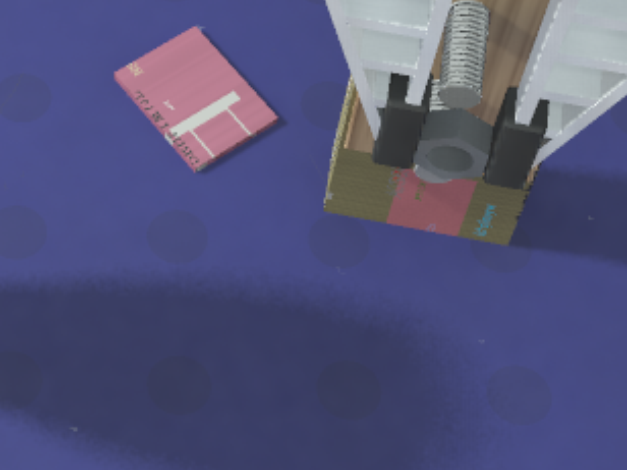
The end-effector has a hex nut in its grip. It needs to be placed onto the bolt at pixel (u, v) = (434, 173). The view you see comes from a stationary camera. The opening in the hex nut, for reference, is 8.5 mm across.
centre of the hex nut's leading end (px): [455, 128]
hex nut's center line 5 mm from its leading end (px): [451, 150]
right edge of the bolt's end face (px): [454, 175]
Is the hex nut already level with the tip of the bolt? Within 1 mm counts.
yes
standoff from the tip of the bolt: 0.4 mm
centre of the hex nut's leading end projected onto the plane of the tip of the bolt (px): [455, 126]
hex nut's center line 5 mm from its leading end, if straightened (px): [452, 151]
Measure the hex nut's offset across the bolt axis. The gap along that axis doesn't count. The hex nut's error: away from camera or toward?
Toward the camera.
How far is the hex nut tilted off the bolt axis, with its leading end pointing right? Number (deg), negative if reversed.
+2
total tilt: 2°
